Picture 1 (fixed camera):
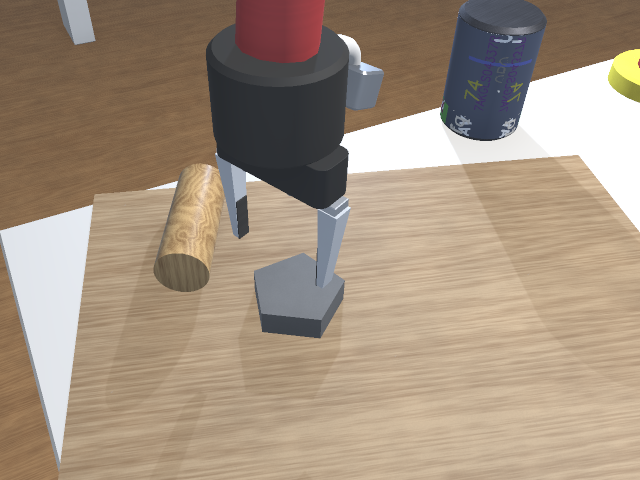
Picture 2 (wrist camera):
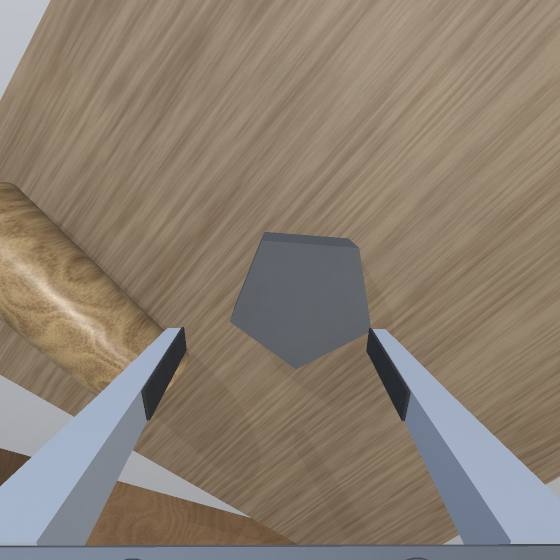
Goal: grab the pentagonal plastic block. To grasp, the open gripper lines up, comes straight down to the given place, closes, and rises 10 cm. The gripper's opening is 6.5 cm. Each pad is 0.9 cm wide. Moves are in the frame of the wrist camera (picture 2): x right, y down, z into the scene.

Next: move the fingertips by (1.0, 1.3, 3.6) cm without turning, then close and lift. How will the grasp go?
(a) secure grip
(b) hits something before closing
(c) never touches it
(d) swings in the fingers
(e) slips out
e

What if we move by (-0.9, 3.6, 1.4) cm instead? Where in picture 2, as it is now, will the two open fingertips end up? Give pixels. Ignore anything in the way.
(175, 420) and (334, 421)
